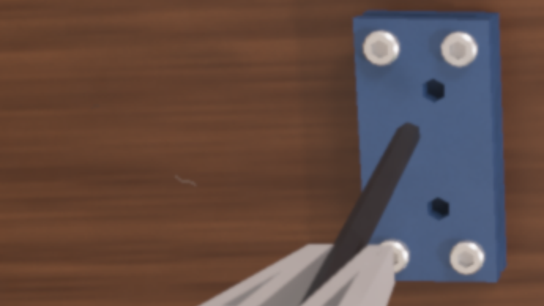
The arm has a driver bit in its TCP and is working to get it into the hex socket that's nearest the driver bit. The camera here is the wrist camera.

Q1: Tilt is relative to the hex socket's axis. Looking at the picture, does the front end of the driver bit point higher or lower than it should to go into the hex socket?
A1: higher

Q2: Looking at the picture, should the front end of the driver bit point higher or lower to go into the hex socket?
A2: lower

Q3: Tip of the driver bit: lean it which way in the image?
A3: Right

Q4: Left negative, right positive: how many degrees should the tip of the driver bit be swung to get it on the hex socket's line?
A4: 6.6°

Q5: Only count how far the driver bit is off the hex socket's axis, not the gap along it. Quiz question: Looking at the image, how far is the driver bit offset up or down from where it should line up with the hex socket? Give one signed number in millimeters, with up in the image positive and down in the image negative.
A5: -4 mm
